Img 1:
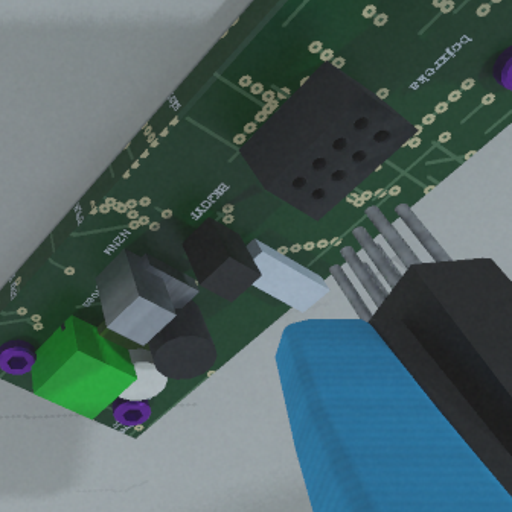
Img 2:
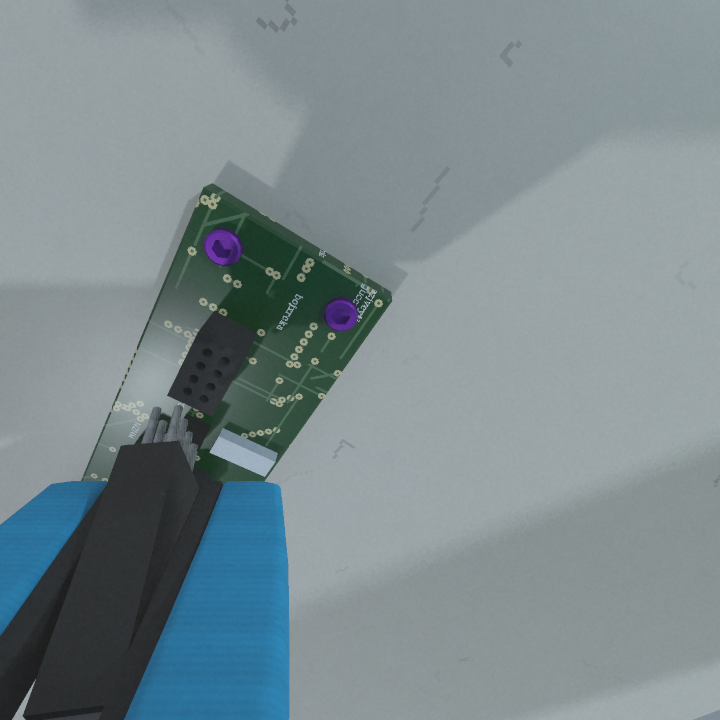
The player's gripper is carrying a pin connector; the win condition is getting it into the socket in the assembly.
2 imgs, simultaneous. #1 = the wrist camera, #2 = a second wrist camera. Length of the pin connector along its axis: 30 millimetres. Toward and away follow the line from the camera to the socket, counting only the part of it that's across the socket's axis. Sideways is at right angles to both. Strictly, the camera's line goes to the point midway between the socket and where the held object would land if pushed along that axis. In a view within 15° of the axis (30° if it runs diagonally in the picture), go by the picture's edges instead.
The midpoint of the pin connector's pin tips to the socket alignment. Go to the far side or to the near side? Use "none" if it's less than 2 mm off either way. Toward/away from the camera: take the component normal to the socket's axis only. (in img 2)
near side
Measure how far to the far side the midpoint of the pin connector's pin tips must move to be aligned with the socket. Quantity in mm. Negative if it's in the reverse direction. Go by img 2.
-2.7
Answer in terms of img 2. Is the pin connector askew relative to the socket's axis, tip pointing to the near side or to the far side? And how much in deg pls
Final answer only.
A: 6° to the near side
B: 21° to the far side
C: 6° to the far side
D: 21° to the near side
A
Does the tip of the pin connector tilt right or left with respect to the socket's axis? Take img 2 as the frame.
left
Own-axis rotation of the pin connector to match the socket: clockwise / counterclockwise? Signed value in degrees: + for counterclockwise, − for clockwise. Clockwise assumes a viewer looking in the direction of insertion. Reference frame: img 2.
-32
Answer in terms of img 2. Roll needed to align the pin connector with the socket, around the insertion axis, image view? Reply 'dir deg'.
cw 32
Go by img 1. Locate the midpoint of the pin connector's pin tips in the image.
(366, 239)
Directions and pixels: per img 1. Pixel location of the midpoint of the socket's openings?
(340, 160)
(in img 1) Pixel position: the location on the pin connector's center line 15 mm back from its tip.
(491, 412)
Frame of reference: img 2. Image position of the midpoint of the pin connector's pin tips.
(176, 428)
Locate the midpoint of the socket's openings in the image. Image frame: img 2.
(205, 376)
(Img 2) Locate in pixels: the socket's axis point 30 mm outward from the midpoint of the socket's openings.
(89, 568)
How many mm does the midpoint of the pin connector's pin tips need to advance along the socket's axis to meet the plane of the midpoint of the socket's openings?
8.7 mm
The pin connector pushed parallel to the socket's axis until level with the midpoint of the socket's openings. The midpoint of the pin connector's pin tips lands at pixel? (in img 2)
(199, 390)
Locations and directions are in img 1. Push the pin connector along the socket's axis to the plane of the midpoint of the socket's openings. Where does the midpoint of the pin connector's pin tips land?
(319, 181)
